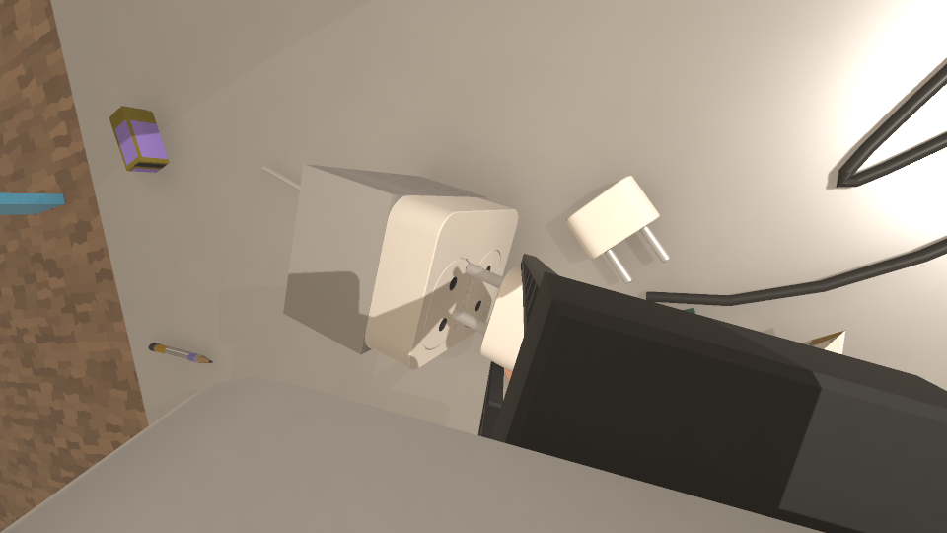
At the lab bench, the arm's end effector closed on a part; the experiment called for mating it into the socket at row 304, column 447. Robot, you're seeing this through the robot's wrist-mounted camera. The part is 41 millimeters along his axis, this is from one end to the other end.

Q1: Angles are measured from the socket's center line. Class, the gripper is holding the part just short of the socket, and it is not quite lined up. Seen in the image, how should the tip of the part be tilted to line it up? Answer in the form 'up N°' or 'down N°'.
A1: down 3°

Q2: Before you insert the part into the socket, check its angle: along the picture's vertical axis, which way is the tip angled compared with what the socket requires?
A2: Up

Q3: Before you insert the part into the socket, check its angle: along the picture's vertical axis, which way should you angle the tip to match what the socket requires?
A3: Down

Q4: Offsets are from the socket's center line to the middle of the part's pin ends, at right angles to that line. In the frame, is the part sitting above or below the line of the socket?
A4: Above

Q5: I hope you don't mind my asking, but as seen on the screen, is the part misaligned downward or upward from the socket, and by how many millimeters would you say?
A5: Upward, 7.1 mm

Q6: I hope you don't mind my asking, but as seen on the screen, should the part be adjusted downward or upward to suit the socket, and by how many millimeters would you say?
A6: Downward, 7.1 mm

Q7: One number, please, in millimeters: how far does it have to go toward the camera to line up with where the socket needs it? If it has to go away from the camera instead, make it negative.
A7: -15.5 mm

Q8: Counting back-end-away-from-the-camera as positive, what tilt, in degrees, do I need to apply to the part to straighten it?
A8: 4 degrees

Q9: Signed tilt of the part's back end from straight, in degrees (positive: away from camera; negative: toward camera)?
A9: -4°
